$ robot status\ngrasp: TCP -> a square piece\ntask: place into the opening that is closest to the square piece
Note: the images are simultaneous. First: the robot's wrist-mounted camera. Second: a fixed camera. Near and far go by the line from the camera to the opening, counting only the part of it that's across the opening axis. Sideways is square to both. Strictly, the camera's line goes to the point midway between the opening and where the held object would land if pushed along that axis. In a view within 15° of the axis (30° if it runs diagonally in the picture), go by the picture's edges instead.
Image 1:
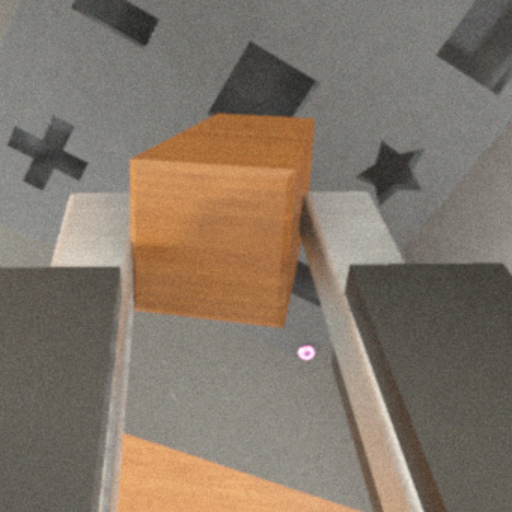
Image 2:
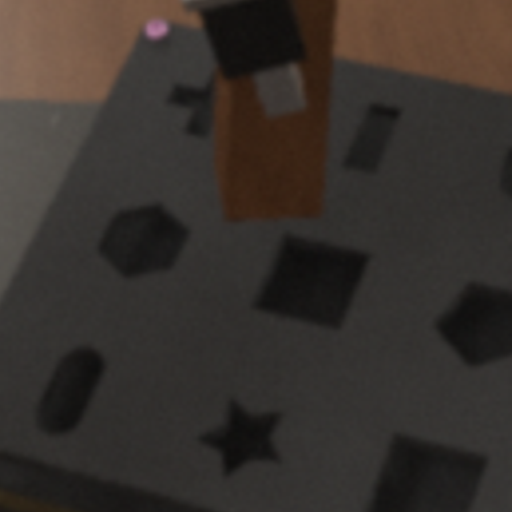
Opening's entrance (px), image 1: (263, 98)
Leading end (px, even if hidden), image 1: (263, 163)
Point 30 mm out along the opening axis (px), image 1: (274, 127)
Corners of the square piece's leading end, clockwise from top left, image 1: (222, 117), (310, 122), (303, 209), (218, 202)
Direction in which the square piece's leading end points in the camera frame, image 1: [0.22, -0.29, 0.93]
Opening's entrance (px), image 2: (310, 280)
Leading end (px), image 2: (267, 192)
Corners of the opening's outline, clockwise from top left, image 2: (283, 233), (371, 254), (339, 330), (249, 307)
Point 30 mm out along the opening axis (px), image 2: (299, 218)
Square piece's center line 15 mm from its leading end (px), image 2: (269, 148)
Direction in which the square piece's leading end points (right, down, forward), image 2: [-0.04, 0.82, 0.57]
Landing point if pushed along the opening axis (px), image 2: (283, 274)
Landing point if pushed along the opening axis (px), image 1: (249, 120)
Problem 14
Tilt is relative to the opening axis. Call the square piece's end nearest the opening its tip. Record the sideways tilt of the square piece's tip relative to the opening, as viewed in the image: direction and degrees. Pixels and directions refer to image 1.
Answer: Right, 8.5°
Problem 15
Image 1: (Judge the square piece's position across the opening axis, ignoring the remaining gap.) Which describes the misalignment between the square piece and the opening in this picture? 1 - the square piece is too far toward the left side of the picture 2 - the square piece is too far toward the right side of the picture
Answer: 1
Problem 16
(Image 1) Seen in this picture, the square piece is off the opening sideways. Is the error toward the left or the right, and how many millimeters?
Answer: Toward the left, 6.5 mm
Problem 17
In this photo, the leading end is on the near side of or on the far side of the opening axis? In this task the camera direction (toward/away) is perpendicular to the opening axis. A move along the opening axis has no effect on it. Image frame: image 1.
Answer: Far side
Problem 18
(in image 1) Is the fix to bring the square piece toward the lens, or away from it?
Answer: Toward the lens, 5.4 mm.
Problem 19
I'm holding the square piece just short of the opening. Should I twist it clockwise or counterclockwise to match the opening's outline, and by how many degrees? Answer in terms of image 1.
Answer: Clockwise, 29.2 degrees.
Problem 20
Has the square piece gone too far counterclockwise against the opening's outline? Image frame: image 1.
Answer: Yes
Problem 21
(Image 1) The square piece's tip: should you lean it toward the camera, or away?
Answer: toward
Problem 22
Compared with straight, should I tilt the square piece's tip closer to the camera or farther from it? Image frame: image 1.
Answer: Closer to the camera.
